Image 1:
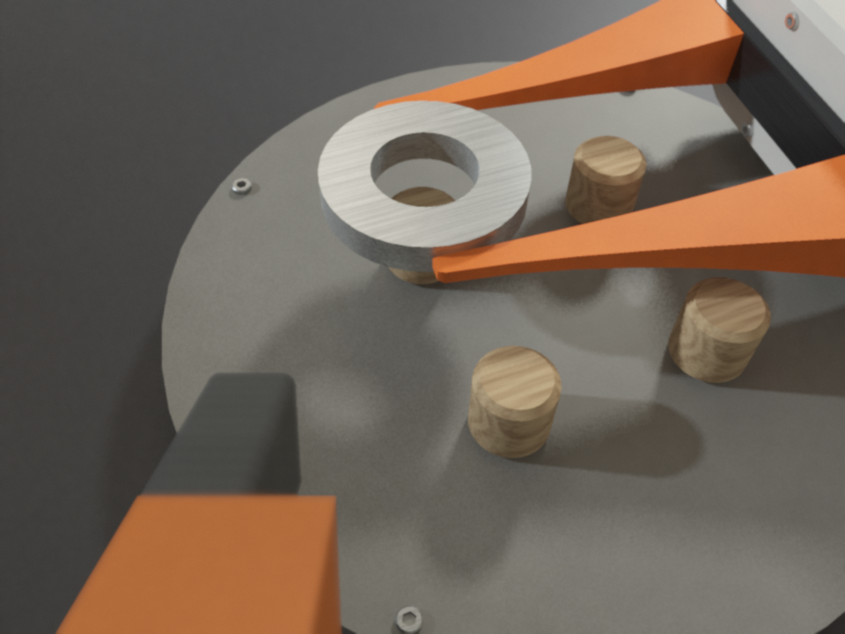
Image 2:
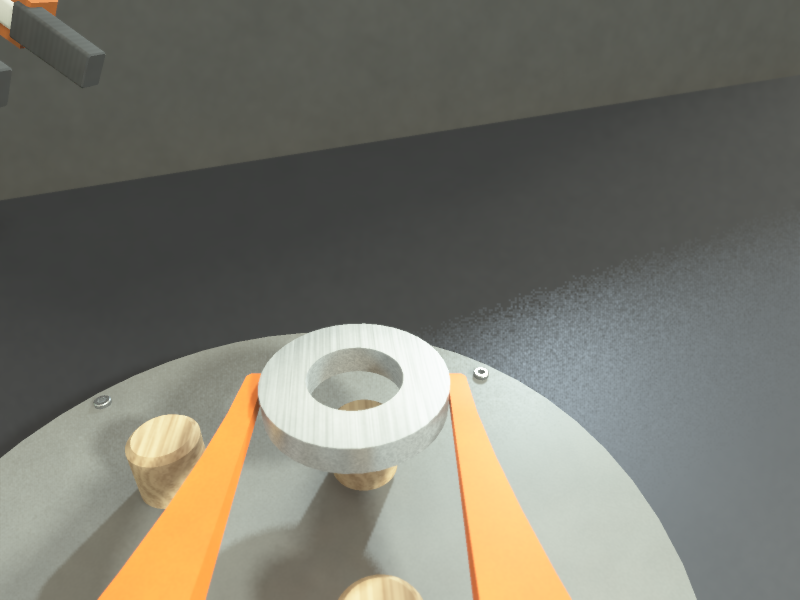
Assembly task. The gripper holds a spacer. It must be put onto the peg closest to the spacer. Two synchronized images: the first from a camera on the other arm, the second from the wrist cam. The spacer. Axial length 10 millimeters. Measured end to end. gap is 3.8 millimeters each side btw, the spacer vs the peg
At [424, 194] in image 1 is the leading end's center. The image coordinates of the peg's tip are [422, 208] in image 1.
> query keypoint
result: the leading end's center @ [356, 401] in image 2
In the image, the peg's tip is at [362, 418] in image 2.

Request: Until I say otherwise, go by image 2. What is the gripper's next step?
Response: It's lined up and straight, so slide it straight on.
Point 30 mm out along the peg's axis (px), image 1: [423, 127]
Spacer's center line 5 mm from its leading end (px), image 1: [424, 181]
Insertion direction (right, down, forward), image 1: [-0.01, 0.60, 0.80]
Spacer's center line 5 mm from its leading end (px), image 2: [355, 389]
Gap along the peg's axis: 7.4 mm
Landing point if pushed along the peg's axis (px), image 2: [356, 418]
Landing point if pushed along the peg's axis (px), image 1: [424, 213]
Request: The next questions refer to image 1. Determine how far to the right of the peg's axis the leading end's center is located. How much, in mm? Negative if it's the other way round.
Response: 0.4
